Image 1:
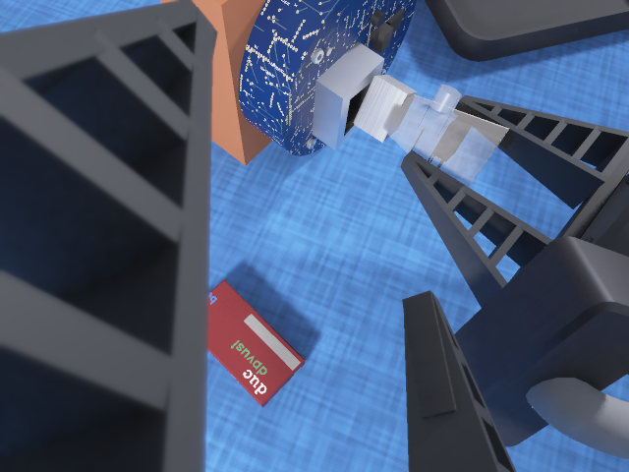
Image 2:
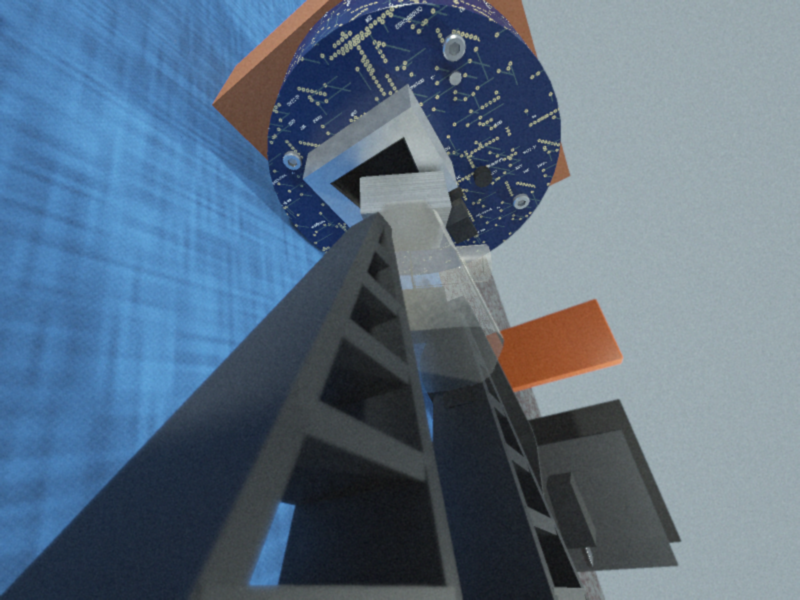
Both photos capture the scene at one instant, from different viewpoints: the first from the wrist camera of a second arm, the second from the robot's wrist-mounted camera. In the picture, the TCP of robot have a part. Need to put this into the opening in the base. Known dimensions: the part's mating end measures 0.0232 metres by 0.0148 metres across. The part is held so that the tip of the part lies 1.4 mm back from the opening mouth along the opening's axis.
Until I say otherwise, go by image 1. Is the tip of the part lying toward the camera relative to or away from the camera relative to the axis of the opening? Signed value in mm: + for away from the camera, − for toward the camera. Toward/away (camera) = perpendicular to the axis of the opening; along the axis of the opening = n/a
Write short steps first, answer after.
Image 1: tip at x=370, y=96, opening at x=358, y=107
Image 2: tip at x=402, y=194, opening at x=382, y=183
Let g be the gap along the axis, d the offset away from image 1's camera, and s the offset downward in image 1
s ≈ -6.6 mm
In image 1 it looks 1.6 mm out along the axis: 0.95 g + 0.3 d = 1.6
In image 2 it looks 3.3 mm out along the axis: 0.55 g + 0.78 d - 0.29 s = 3.3
Solving: g = 1.4 mm, d = 0.8 mm
Answer: 0.8
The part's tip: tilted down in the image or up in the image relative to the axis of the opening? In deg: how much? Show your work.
Tip at x=370, y=96
50 mm back along its center line: x=471, y=157
If it were straight, that would be at x=468, y=162
The difference has a component of 5.7 px up in the image
At about 2.58 px/mm, that's 5.7 / 2.58 = 2.2 mm
Its tail end leans asin(2.2 / 50) = 3° that way, so its tip points down in the image
Answer: Down, 3°
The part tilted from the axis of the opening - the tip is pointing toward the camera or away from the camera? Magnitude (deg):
Toward, 2°
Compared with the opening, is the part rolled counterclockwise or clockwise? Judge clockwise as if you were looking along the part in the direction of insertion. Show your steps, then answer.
Across its tip, its midline runs from x=360, y=117 to x=380, y=73
Matched to the opening, that would run from x=366, y=112 to x=374, y=78
So it's rolled about 30° clockwise
Answer: Clockwise
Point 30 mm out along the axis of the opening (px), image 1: x=415, y=146
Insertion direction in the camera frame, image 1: [-0.77, -0.60, 0.23]
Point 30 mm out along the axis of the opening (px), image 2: x=383, y=255
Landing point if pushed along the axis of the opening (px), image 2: x=401, y=191
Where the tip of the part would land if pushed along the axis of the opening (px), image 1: x=367, y=94
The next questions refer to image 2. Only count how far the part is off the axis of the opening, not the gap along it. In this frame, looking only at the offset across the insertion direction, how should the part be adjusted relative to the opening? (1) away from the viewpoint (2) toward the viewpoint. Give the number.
2
